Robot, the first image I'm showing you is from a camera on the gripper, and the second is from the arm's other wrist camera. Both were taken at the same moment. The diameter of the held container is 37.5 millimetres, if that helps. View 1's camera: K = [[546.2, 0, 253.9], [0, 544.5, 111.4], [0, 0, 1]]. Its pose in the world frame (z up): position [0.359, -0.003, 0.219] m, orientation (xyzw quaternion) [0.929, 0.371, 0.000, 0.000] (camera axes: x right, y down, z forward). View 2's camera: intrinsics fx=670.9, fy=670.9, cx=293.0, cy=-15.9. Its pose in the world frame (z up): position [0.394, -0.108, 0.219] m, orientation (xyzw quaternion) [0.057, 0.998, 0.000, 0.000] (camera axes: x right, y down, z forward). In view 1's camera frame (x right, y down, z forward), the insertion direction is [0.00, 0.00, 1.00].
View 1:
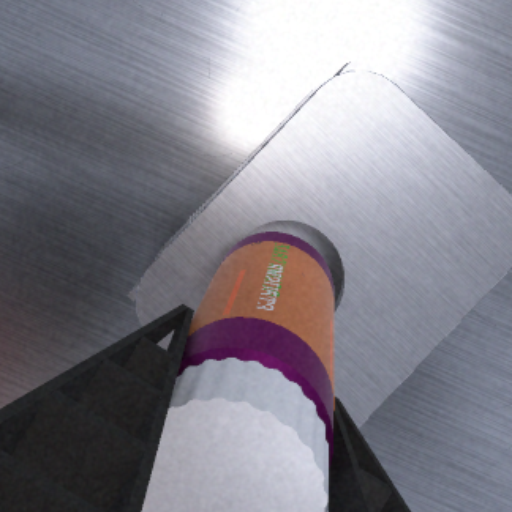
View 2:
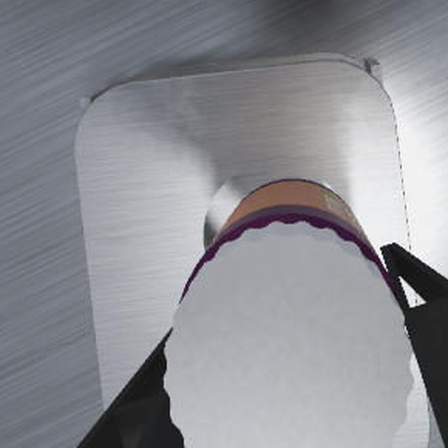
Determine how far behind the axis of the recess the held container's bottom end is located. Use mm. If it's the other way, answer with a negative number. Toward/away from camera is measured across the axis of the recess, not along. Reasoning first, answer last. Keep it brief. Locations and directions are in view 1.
View 1: leading end at [275, 285], recess at [285, 279]
View 2: leading end at [293, 251], recess at [276, 235]
Let g be the gap along the axis, d the offset away from view 1's camera, and s the offset to the right in view 1
s ≈ -3.7 mm
In view 1 it looks 1.3 mm out along the axis: 0.3 g + 0.95 d + 0.03 s = 1.3
In view 2 it looks 3.7 mm out along the axis: 0.35 g - 0.43 d + 0.83 s = 3.7
Solving: g = 15.3 mm, d = -3.3 mm
Answer: -3.3
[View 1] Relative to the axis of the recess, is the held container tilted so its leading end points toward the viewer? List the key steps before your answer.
Leading end at [275, 285]
50 mm back along its center line: [252, 380]
If it were straight, that would be at [283, 354]
The difference has a component of 23.0 px away from the viewer
At about 4.33 px/mm, that's 23.0 / 4.33 = 5.3 mm
Its back end leans asin(5.3 / 50) = 6° that way, so its leading end points toward the viewer
Answer: Yes
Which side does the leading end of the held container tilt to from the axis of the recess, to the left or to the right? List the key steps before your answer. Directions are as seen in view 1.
Leading end at [275, 285]
50 mm back along its center line: [252, 380]
If it were straight, that would be at [283, 354]
The difference has a component of 35.2 px to the left
At about 4.34 px/mm, that's 35.2 / 4.34 = 8.1 mm
Its back end leans asin(8.1 / 50) = 9° that way, so its leading end points to the right
Answer: Right
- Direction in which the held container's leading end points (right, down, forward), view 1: [0.14, -0.13, 0.98]
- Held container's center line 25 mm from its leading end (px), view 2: [292, 273]
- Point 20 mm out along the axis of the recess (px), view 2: [274, 264]
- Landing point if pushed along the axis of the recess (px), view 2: [293, 230]
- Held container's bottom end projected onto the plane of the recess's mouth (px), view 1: [273, 271]
